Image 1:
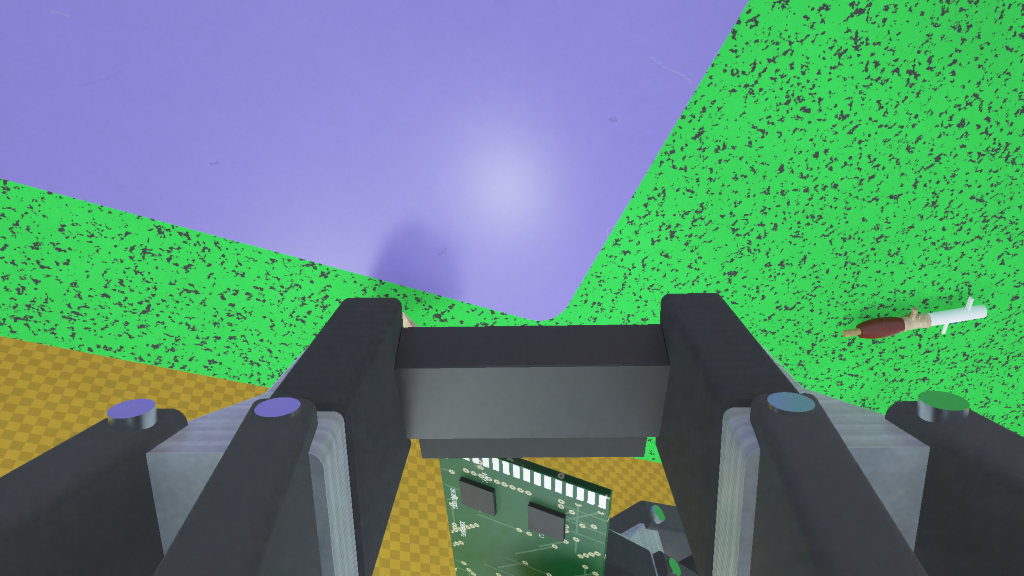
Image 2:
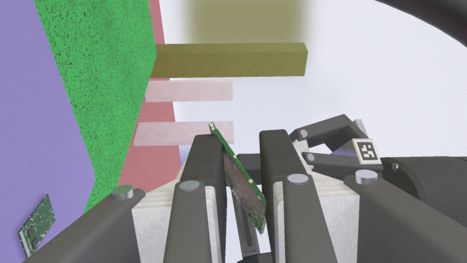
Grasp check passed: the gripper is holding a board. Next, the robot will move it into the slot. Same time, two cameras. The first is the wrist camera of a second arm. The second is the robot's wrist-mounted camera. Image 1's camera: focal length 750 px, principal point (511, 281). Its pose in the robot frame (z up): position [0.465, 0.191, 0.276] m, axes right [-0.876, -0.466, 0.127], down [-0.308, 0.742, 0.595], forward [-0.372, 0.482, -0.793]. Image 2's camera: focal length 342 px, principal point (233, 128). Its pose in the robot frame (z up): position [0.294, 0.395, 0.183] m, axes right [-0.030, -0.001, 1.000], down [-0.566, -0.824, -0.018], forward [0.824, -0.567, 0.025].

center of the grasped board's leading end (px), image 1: (520, 461)
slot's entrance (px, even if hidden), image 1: (532, 443)
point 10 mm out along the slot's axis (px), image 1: (533, 478)
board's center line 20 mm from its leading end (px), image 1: (522, 524)
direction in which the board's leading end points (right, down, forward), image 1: [-0.03, -0.76, -0.65]
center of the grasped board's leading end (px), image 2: (241, 202)
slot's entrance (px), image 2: (243, 209)
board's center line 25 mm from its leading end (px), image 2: (240, 188)
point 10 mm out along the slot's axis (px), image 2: (242, 204)
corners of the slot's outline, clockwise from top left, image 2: (235, 176), (239, 175), (252, 246), (247, 246)
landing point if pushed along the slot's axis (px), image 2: (241, 205)
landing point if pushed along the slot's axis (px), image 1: (520, 442)
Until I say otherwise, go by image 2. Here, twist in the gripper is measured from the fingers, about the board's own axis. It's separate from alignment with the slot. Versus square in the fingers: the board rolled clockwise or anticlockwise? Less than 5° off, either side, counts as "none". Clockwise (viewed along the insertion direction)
anticlockwise
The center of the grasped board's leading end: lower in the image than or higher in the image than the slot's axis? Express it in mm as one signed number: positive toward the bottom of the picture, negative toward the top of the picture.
-2.0
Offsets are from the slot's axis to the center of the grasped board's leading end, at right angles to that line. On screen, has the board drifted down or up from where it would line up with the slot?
Up
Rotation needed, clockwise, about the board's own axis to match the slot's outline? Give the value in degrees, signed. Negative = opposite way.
23
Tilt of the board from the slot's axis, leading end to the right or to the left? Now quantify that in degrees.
0°
